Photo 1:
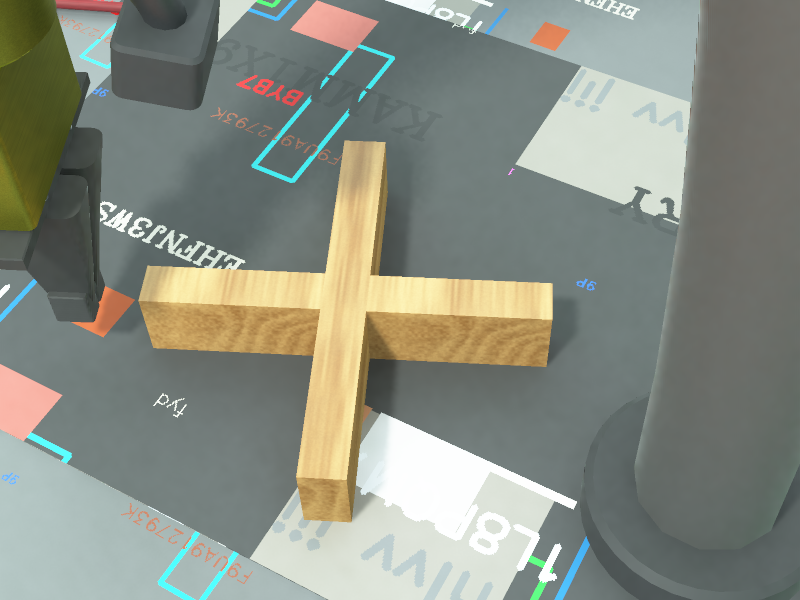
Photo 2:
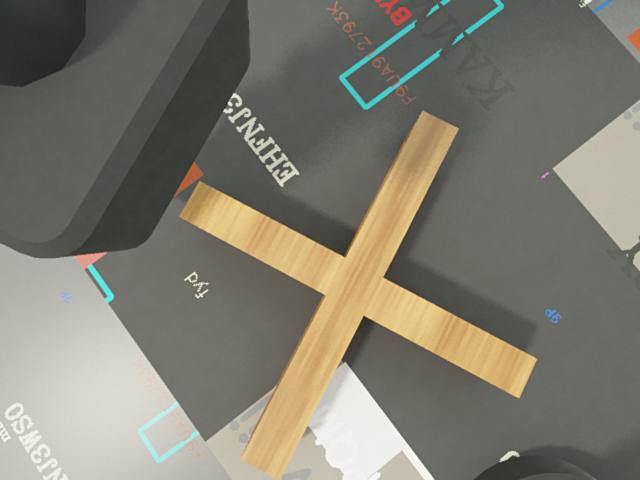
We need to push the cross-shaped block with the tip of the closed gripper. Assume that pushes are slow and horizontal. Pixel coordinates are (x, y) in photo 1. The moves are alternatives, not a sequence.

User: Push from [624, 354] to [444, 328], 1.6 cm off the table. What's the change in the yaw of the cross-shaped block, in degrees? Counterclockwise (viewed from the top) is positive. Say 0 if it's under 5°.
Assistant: 0

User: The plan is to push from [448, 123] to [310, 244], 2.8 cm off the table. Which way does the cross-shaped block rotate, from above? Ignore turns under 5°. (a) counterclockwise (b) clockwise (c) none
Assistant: a

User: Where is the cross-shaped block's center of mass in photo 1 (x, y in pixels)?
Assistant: [347, 316]
